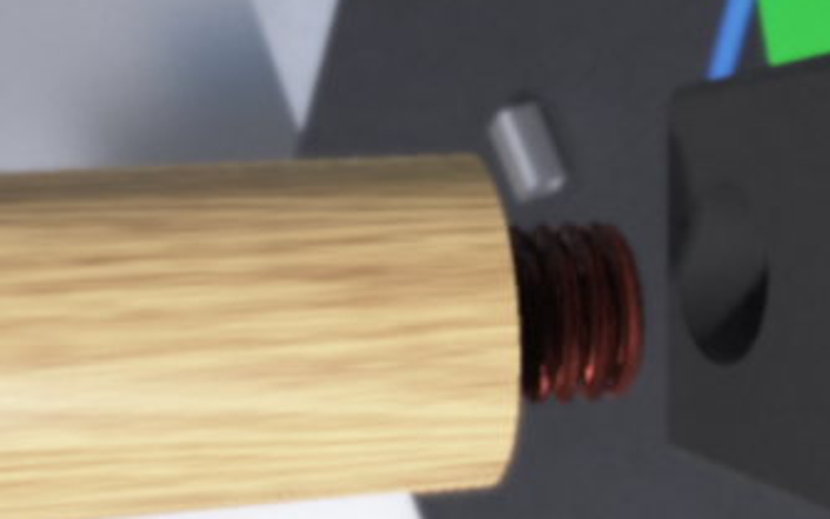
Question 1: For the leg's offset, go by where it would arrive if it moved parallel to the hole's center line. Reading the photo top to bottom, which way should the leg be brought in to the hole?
Toward the top
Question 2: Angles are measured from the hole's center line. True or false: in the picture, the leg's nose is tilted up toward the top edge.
True
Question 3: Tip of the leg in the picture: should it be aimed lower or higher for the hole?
lower
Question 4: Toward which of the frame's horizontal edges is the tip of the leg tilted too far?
Toward the top edge
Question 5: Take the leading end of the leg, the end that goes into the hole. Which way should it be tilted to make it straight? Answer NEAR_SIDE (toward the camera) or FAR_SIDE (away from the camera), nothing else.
FAR_SIDE
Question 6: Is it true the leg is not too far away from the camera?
Yes
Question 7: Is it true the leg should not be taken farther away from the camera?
No
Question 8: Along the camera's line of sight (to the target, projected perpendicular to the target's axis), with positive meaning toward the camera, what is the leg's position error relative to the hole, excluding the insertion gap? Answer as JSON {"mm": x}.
{"mm": 1.4}
